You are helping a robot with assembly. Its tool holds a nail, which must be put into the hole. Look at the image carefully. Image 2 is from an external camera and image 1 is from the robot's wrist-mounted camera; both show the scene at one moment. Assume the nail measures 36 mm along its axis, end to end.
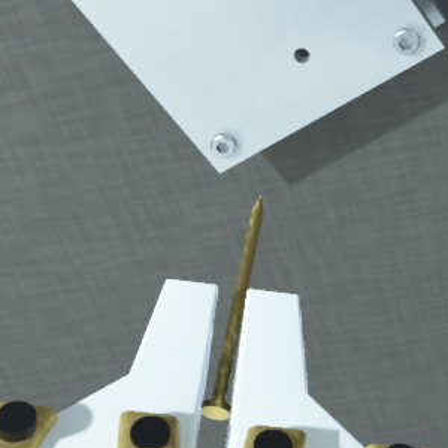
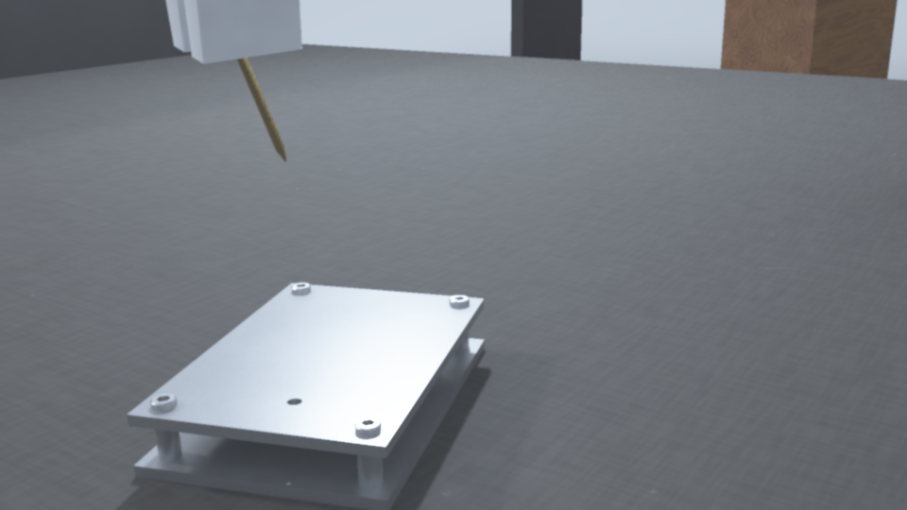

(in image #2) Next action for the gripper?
Swing the nail's back end 18 deg to the right and 8 deg away from the viewer, pivoting on its leading end. Shift the nail 0.17 cm to the left and 0.06 cm toward the viewer. Then push it straight in.
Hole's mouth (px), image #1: (301, 55)
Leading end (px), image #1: (260, 197)
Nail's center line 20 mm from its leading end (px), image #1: (237, 309)
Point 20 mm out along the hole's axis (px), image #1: (287, 105)
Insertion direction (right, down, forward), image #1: [0.09, -0.49, 0.87]
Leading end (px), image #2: (285, 161)
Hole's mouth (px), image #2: (294, 401)
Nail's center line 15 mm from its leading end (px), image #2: (256, 92)
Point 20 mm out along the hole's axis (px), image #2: (288, 314)
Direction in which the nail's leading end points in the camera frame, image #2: [0.29, 0.83, 0.48]
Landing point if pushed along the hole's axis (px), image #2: (302, 399)
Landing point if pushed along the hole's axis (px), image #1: (303, 47)
